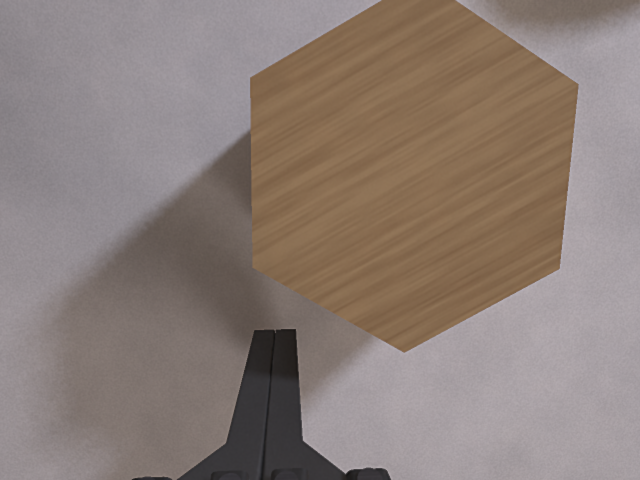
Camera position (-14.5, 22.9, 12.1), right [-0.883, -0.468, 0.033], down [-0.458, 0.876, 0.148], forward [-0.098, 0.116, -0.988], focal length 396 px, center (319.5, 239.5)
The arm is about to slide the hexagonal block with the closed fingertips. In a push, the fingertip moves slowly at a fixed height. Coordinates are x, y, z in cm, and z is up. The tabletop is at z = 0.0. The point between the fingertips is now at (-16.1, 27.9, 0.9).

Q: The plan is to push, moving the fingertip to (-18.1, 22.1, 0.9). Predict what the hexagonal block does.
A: It slides, and turns counterclockwise by about 35° (seen from above).

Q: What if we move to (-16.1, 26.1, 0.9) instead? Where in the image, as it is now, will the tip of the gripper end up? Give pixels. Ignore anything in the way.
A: (305, 303)
